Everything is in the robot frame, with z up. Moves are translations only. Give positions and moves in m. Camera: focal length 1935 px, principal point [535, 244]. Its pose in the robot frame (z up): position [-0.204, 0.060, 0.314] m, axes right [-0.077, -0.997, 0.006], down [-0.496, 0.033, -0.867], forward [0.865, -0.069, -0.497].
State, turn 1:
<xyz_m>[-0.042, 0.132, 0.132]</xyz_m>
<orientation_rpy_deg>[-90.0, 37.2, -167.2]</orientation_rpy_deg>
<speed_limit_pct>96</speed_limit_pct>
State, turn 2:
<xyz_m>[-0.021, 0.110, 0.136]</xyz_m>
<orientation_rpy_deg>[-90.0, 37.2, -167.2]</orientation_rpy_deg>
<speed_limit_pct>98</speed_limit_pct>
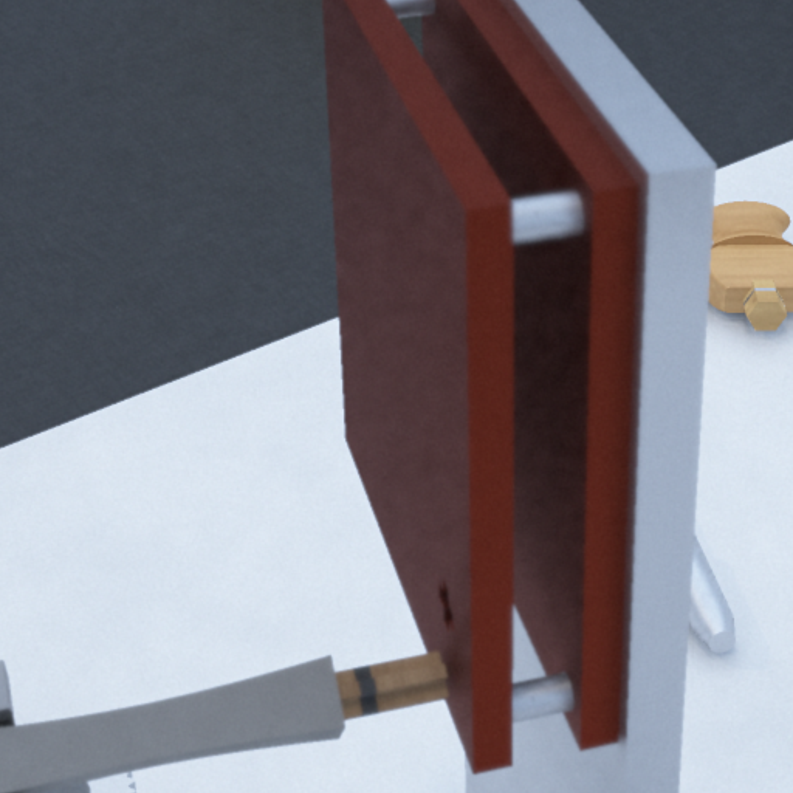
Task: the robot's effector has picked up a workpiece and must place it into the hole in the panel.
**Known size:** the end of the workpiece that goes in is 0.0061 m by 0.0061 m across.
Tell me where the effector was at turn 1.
[-0.042, 0.132, 0.132]

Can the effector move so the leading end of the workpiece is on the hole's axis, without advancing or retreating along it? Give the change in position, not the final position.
[0.000, 0.000, 0.012]

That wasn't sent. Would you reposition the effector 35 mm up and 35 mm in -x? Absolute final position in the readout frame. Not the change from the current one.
[-0.056, 0.110, 0.171]
